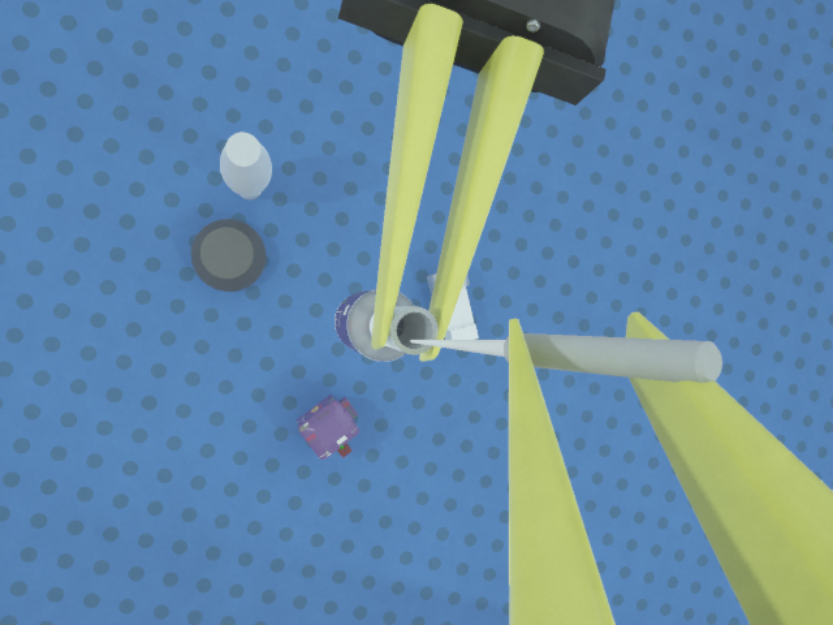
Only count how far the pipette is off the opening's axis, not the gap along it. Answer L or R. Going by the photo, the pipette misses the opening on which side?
L
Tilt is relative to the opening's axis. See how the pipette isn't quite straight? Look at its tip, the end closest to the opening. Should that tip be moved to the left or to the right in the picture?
Right
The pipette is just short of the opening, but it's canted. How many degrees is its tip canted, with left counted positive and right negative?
+22°
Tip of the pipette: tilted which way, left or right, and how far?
22° to the left
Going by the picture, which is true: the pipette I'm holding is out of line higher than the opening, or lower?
lower
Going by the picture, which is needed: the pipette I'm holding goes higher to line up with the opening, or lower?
higher
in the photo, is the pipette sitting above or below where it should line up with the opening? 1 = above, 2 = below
2
